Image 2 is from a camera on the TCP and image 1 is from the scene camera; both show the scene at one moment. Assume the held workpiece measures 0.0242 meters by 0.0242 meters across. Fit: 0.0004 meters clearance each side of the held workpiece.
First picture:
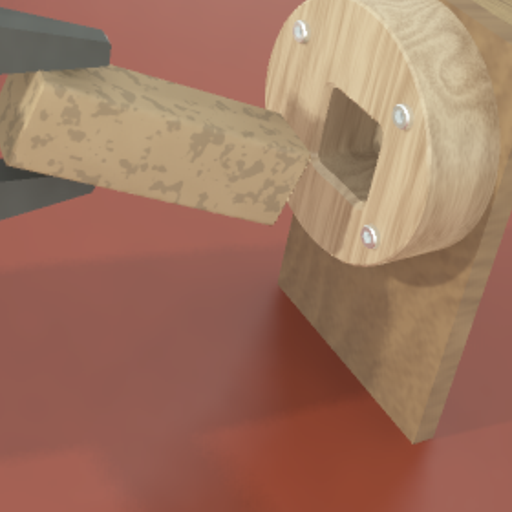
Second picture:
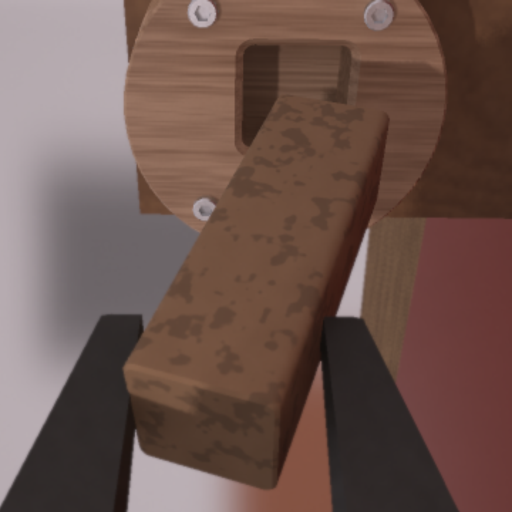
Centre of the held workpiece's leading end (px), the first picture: (276, 168)
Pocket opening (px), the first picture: (344, 145)
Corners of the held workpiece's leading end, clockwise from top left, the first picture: (279, 113), (312, 156), (273, 226), (243, 180)
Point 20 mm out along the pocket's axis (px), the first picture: (284, 156)
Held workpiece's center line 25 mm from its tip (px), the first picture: (199, 149)
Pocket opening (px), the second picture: (295, 101)
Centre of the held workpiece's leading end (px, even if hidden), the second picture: (329, 150)
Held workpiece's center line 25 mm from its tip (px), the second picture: (297, 220)
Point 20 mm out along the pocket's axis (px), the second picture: (300, 136)
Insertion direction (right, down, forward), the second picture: [0.00, -0.62, 0.78]
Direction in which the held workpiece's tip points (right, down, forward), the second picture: [0.33, -0.71, 0.62]
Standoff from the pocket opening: 19.1 mm
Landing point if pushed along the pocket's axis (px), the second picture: (321, 116)
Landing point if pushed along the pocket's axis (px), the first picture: (332, 158)
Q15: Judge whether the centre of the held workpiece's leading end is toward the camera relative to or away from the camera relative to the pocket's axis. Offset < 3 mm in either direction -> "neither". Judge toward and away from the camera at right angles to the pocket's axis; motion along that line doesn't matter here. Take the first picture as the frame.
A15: Away
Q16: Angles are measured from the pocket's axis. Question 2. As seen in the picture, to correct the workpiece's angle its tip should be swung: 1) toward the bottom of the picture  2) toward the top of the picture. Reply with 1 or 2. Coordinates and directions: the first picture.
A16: 2
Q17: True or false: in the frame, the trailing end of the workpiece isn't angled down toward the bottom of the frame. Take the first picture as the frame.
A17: True
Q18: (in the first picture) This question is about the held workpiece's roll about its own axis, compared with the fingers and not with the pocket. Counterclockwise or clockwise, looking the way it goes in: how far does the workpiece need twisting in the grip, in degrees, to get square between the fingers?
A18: clockwise, 2 degrees
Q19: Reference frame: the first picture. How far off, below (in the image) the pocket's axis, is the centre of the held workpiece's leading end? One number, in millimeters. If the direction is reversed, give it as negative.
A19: 2.9
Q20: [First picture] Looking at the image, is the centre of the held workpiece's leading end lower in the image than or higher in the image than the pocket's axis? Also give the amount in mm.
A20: 2.9 mm lower
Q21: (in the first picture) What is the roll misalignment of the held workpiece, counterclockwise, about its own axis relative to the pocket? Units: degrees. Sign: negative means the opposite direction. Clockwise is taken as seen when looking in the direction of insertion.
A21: 0
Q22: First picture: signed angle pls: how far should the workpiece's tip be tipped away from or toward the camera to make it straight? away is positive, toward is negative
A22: -4°
